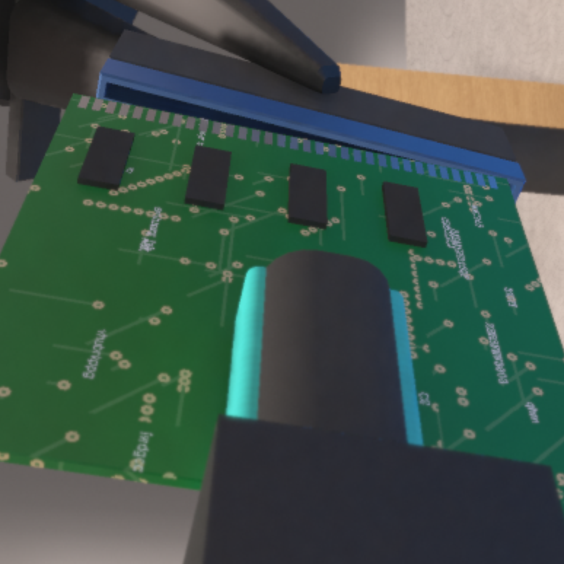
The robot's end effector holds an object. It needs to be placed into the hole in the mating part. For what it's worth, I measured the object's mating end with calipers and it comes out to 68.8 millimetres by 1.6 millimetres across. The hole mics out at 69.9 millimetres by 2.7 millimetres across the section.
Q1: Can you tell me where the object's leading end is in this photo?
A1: (295, 141)
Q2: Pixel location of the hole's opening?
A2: (315, 142)
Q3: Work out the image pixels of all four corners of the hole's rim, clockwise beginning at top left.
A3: (108, 82), (514, 185), (508, 198), (105, 98)
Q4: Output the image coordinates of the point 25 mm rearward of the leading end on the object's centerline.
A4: (293, 233)
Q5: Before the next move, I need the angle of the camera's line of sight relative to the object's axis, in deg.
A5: 29°
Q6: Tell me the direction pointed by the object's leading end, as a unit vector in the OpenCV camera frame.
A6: [0.00, -0.58, 0.81]
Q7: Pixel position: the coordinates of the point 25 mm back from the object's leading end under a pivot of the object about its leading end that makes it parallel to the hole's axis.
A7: (293, 217)
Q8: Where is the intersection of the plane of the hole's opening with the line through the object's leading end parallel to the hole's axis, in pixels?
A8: (296, 121)
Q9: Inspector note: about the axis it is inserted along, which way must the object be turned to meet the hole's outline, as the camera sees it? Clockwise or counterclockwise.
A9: clockwise
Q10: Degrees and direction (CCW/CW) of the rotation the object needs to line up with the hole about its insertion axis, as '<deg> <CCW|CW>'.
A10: 3 CW
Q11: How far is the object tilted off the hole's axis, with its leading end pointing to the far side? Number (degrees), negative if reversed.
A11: -6
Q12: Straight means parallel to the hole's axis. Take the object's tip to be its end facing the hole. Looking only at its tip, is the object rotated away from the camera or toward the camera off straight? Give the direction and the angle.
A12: Toward the camera, 6°
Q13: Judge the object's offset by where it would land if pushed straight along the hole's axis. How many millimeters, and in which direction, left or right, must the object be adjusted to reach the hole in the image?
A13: 3 mm, right
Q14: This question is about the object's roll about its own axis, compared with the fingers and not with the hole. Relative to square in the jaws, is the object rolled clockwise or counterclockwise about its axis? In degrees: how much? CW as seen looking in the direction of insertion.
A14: 0°
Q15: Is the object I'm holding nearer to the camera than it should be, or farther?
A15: It's nearer than it should be.
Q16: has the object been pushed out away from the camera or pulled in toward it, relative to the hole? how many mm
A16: pulled in toward the camera, 4 mm
